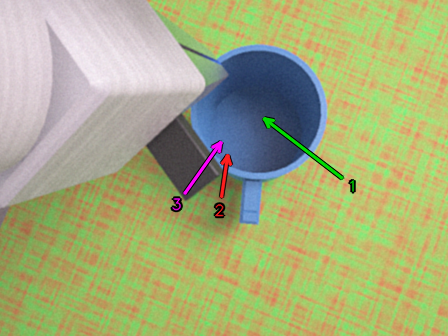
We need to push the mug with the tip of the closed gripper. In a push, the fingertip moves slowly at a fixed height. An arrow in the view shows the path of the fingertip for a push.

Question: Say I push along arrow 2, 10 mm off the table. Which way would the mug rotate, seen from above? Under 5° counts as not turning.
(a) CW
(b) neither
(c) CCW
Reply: a
